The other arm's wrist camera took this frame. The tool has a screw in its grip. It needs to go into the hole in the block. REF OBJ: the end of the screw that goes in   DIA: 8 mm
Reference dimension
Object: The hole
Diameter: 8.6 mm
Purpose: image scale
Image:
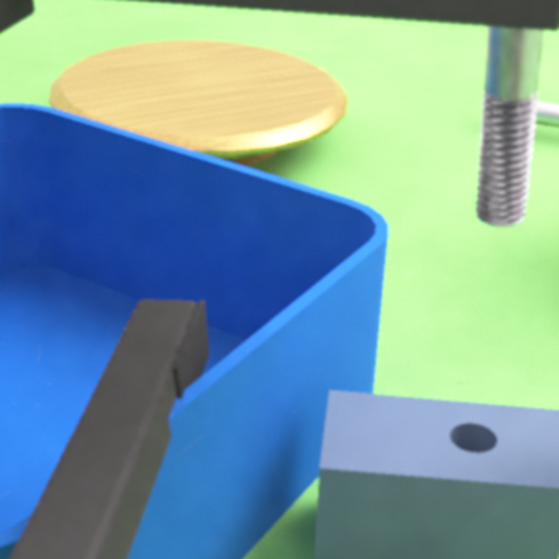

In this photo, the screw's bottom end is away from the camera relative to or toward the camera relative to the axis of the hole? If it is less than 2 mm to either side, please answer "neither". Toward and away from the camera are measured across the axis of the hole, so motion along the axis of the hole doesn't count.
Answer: neither
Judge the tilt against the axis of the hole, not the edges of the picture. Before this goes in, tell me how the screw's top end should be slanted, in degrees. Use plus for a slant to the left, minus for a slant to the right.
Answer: -4°
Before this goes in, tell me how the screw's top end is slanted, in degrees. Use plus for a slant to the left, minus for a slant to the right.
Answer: +4°
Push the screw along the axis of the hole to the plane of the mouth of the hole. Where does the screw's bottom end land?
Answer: (465,435)
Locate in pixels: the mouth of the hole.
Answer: (473,437)
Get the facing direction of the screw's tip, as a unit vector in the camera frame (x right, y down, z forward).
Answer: [0.01, 0.77, 0.63]
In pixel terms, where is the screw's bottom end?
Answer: (500,215)
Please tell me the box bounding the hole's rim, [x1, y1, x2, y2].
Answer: [449, 423, 497, 453]
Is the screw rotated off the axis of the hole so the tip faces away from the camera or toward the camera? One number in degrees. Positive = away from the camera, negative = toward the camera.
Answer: 6
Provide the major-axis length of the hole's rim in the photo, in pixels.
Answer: 48 px
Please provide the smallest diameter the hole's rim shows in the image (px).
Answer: 29 px
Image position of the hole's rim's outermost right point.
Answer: (497,441)
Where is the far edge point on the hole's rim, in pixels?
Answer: (475,423)
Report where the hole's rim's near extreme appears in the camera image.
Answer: (471,452)
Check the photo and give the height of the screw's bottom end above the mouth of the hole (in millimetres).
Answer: 43.8 mm
